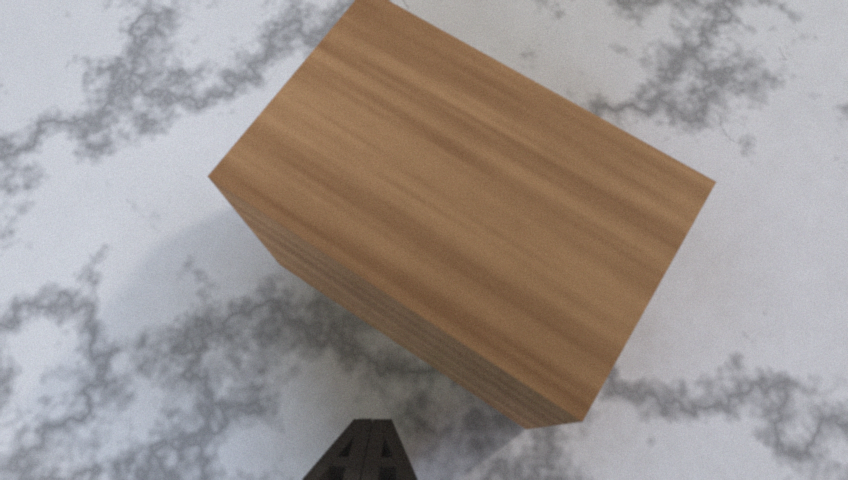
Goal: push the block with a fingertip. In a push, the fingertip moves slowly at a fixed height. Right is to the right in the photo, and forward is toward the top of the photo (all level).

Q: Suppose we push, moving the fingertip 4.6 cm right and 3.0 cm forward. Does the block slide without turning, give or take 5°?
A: No
